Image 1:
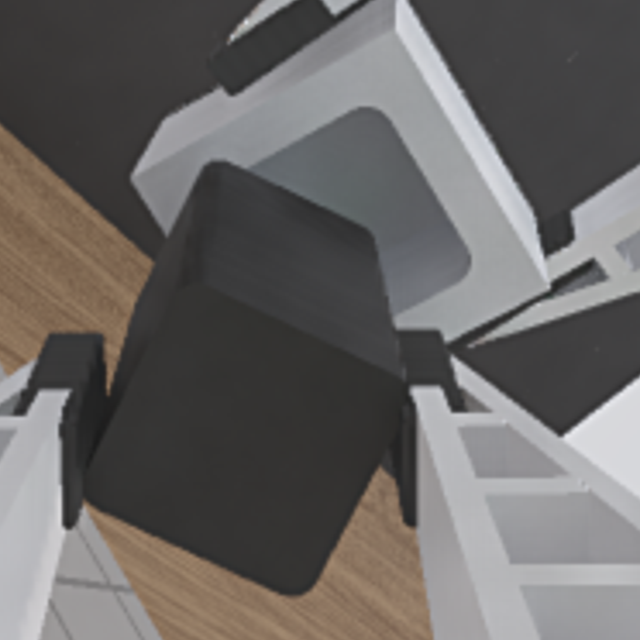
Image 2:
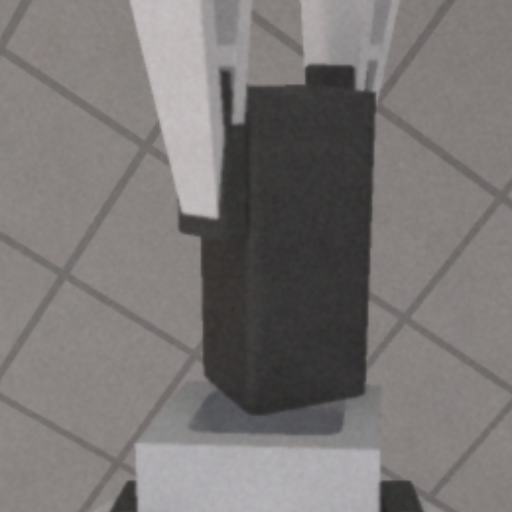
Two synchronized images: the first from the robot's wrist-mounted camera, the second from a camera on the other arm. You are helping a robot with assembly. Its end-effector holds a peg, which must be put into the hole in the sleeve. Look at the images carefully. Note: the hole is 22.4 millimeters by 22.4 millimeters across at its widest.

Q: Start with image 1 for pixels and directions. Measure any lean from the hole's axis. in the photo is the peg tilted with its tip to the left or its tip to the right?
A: left
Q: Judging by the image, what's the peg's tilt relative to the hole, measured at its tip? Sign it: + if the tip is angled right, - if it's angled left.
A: -4°
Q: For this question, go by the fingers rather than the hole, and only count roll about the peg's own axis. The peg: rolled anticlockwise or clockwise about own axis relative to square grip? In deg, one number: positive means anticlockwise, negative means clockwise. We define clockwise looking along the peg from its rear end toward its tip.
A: -27
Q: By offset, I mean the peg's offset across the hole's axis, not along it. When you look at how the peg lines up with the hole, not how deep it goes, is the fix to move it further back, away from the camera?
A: No
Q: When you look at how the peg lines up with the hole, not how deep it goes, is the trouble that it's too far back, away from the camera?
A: Yes
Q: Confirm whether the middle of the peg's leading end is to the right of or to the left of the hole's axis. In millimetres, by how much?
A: left, 8.0 mm
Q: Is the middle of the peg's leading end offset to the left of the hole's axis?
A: yes
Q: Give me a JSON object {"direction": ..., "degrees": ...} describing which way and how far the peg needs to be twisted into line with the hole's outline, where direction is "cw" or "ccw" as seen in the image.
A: {"direction": "cw", "degrees": 33}
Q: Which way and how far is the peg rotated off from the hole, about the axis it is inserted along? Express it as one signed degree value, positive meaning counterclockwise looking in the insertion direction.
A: +33°
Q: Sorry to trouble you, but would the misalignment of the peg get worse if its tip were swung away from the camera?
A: Yes
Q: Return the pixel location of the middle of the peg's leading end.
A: (253, 277)
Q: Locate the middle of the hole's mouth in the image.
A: (339, 233)
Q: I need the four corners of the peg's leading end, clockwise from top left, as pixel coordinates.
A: (209, 152), (382, 235), (297, 399), (126, 319)
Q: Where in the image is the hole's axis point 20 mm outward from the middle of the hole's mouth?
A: (329, 303)
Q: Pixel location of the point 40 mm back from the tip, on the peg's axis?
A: (246, 414)
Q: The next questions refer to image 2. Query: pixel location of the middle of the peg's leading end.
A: (282, 383)
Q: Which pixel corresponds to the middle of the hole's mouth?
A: (271, 410)
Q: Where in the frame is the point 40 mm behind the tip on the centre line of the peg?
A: (284, 132)
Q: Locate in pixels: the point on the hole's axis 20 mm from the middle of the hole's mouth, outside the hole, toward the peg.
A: (269, 280)
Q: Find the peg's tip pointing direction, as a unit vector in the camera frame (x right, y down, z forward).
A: [-0.01, 0.95, 0.31]
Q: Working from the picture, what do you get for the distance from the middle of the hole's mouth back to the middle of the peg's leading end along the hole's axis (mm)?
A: 1.6 mm
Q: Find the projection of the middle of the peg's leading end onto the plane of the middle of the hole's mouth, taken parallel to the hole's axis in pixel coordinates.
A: (282, 392)
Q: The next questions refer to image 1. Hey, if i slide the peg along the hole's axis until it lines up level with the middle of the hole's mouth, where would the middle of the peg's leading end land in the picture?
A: (255, 272)
